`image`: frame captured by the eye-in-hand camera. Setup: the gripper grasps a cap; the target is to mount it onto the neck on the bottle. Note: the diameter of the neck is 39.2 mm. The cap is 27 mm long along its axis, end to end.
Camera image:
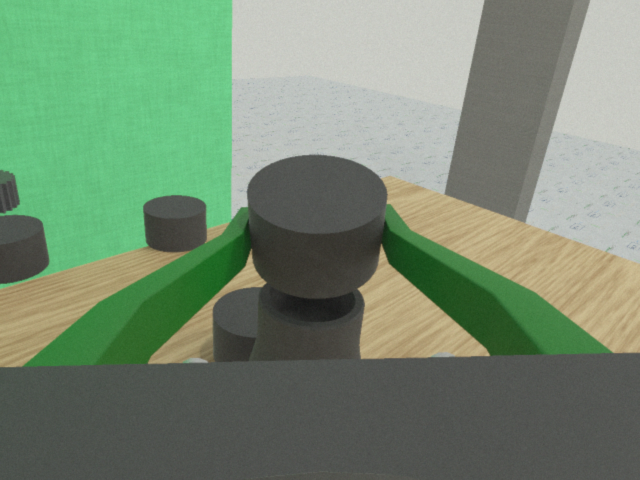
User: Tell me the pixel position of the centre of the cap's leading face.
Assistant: x=315, y=253
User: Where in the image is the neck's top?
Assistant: x=312, y=296
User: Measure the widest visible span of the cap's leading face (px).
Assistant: 127 px
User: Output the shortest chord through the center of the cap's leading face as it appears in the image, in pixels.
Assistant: 83 px
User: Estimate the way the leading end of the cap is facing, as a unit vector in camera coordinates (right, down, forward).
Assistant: [-0.03, 0.77, 0.64]
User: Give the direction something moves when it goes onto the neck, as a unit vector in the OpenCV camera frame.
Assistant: [-0.08, 0.89, 0.44]
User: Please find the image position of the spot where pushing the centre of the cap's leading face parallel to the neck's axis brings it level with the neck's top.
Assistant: x=311, y=295
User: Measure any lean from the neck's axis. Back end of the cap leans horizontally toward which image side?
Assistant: Left
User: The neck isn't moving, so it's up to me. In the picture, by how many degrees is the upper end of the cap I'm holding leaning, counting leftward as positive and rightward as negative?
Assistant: 3°
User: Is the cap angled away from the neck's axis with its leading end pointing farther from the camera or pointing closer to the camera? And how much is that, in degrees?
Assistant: farther, 14°
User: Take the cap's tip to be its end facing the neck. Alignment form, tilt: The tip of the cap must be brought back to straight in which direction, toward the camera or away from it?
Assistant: The tip must be brought back 14° toward the camera.
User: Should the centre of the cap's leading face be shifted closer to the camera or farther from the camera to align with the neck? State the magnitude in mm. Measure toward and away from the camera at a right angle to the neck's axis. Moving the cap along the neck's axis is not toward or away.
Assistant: closer, 0.4 mm
